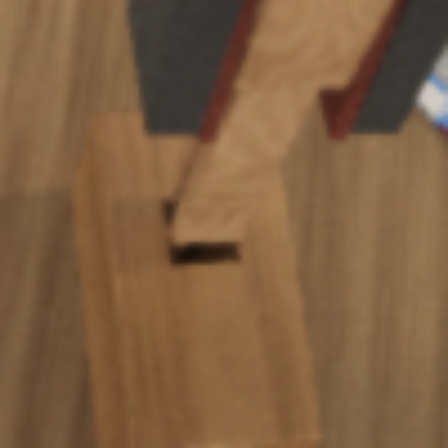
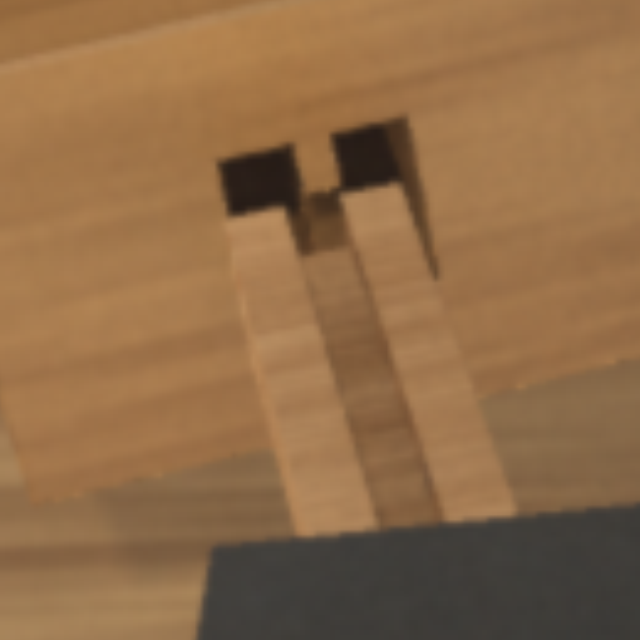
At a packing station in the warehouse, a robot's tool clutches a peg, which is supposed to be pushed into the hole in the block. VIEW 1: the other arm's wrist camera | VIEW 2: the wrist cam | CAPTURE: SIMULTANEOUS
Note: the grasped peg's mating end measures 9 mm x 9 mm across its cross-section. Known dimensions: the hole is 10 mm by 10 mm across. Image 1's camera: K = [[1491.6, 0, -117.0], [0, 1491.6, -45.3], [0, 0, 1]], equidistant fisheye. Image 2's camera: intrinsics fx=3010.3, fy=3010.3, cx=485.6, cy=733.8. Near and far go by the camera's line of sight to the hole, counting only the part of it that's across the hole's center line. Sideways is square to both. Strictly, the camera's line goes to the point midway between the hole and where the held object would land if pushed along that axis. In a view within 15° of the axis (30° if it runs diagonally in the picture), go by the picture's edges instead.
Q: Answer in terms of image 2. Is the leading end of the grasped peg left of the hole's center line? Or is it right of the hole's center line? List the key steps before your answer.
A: Tip at (325, 276), hole at (330, 224)
Gap along the axis ≈ 3.9 mm
Pushed straight in, it lands at (313, 238)
Its miss has a component of 20.4 px left
Scale that way ≈ 19.31 px/mm
Offset = 20.4 / 19.31 = 1.1 mm
Answer: Left
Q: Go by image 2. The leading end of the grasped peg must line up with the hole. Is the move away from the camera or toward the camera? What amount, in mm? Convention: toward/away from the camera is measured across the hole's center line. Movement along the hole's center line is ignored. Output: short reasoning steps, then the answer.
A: Image 2: tip at (325, 276), hole at (330, 224)
Image 1: tip at (202, 211), hole at (202, 229)
Let g be the gap along the axis, d the offset away from image 2's camera, and s the offset to the right in image 2
s ≈ -1.1 mm
In image 2 it looks 2.4 mm out along the axis: 0.51 g + 0.86 d + 0.01 s = 2.4
In image 1 it looks 2.2 mm out along the axis: 0.44 g - 0.55 d - 0.71 s = 2.2
Solving: g = 3.9 mm, d = 0.5 mm
Answer: Toward, 0.5 mm
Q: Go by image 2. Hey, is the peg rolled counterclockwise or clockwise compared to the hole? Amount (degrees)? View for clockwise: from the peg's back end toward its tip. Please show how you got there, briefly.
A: Across its tip, its midline runs from (238, 295) to (411, 258)
Matched to the hole, that would run from (239, 297) to (410, 256)
So it's rolled about 2° clockwise
Answer: Clockwise, 2°
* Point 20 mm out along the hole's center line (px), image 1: (235, 167)
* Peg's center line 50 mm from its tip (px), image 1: (287, 26)
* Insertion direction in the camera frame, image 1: [-0.02, 0.55, 0.84]
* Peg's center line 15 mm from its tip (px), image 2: (376, 445)
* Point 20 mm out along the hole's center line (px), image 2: (396, 436)
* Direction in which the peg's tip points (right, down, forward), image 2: [-0.20, -0.64, 0.74]
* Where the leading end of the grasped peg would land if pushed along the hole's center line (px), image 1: (196, 223)
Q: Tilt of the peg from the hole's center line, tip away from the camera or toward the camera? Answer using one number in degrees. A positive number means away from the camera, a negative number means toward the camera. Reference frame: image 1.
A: +1
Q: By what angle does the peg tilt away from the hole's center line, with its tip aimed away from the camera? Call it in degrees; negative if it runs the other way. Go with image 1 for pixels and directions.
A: +1
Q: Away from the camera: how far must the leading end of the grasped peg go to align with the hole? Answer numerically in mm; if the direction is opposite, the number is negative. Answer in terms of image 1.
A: -0.5
